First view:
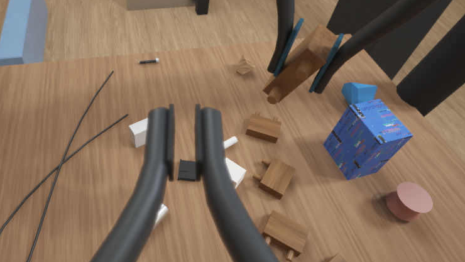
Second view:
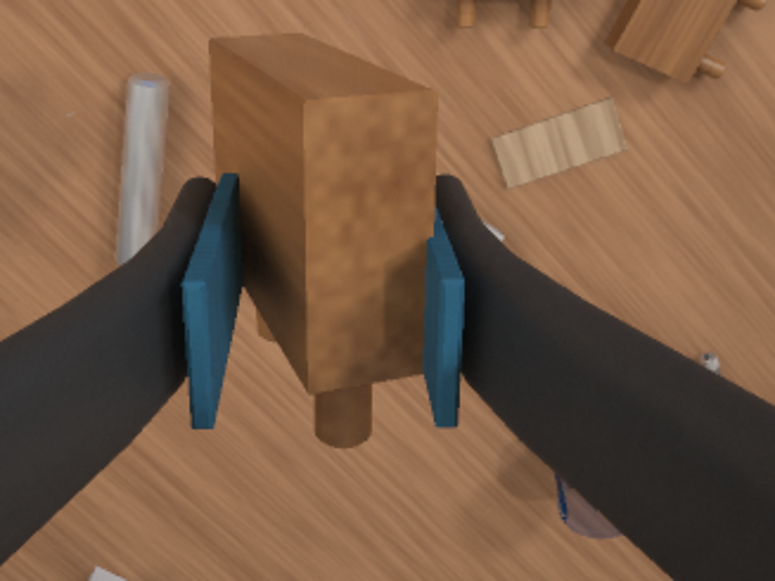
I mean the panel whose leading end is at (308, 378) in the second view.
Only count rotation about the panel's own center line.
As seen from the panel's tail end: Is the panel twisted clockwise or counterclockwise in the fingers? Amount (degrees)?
18.1° counterclockwise
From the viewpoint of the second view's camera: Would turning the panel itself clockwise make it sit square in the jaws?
Yes
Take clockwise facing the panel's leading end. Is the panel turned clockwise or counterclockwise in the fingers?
Clockwise
